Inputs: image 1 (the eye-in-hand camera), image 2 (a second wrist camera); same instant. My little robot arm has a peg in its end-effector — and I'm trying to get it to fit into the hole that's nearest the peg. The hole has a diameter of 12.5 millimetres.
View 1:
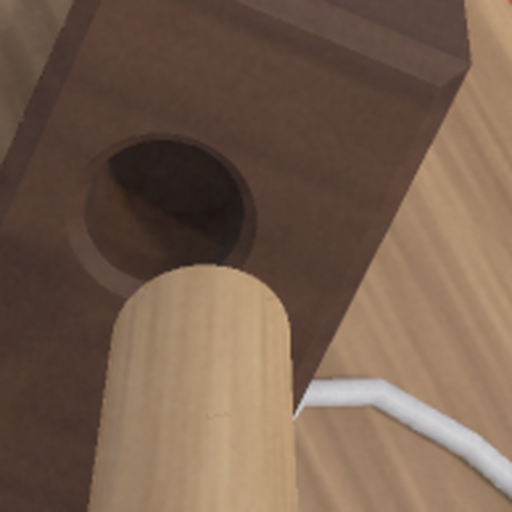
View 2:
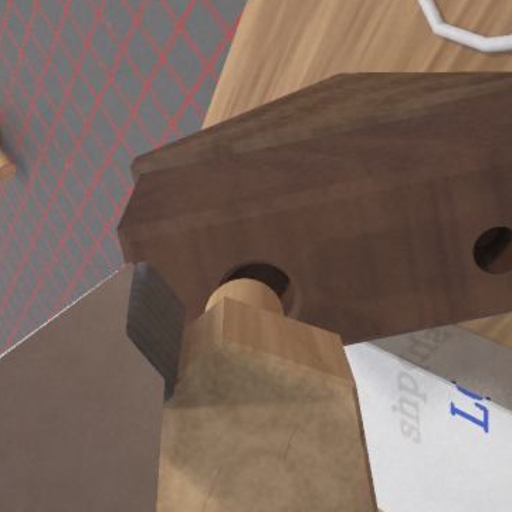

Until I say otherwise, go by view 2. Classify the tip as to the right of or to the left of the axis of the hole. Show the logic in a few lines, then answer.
Tip at (244, 317), hole at (258, 299)
Gap along the axis ≈ 14.0 mm
Pushed straight in, it lands at (243, 276)
Its miss has a component of 14.2 px to the left
Scale that way ≈ 5.89 px/mm
Offset = 14.2 / 5.89 = 2.4 mm
Answer: left
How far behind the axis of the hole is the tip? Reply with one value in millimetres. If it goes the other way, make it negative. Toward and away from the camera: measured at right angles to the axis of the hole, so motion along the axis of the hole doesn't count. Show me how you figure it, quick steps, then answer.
View 2: tip at (244, 317), hole at (258, 299)
View 1: tip at (201, 340), hole at (161, 220)
Let g be the gap along the axis, d the offset away from view 2's camera, and s the offset to the right in view 2
s ≈ -2.4 mm
In view 2 it looks 2.4 mm out along the axis: 0.46 g + 0.89 d + 0.02 s = 2.4
In view 1 it looks 6.6 mm out along the axis: 0.53 g - 0.25 d + 0.81 s = 6.6
Solving: g = 14.0 mm, d = -4.5 mm
Answer: -4.5
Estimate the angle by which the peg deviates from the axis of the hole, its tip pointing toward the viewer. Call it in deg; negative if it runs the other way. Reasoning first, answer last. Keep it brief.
Tip at (244, 317)
30 mm back along its center line: (246, 419)
If it were straight, that would be at (245, 453)
The difference has a component of 31.6 px toward the viewer
At about 8.0 px/mm, that's 31.6 / 8.0 = 4.0 mm
Its back end leans asin(4.0 / 30) = 8° that way, so its tip points away from the viewer
Answer: -8
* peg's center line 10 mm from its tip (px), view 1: (196, 454)
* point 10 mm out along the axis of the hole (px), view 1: (137, 298)
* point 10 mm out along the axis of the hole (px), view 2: (260, 330)
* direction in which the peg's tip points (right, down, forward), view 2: [-0.04, -0.08, 1.00]
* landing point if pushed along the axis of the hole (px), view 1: (227, 226)
